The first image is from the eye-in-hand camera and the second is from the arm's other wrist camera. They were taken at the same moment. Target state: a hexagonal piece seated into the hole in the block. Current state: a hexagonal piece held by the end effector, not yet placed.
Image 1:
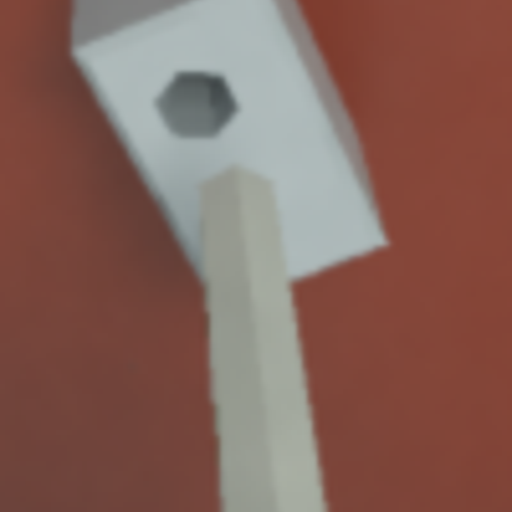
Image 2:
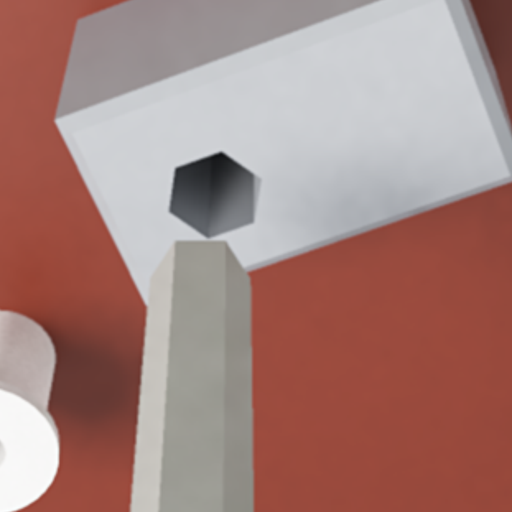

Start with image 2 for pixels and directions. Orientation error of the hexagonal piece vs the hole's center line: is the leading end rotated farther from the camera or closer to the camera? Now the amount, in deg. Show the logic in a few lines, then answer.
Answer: Leading end at (200, 275)
30 mm back along its center line: (194, 453)
If it were straight, that would be at (191, 452)
The difference has a component of 1.1 px farther from the camera
At about 9.45 px/mm, that's 1.1 / 9.45 = 0.1 mm
Its tail end leans asin(0.1 / 30) = 0° that way
Answer: 0°

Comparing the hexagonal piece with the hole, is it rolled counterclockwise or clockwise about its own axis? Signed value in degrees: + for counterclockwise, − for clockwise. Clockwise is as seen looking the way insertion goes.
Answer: -23

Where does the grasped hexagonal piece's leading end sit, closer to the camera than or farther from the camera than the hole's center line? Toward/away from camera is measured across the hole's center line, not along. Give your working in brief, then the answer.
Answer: Image 2: leading end at (200, 275), hole at (214, 195)
Image 1: leading end at (235, 197), hole at (197, 105)
Let g be the gap along the axis, d the offset away from image 2's camera, and s the offset to the right in image 2
s ≈ -1.1 mm
In image 2 it looks 8.2 mm out along the axis: 0.47 g + 0.88 d + 0.01 s = 8.2
In image 1 it looks 11.3 mm out along the axis: 0.5 g - 0.08 d + 0.86 s = 11.3
Solving: g = 23.9 mm, d = -3.5 mm
Answer: Closer
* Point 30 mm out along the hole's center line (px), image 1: (209, 236)
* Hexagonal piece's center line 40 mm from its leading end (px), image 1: (263, 431)
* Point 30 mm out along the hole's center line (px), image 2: (208, 337)
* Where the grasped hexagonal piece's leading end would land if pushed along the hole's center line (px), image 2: (206, 168)
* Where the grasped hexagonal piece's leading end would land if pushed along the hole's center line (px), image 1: (223, 97)
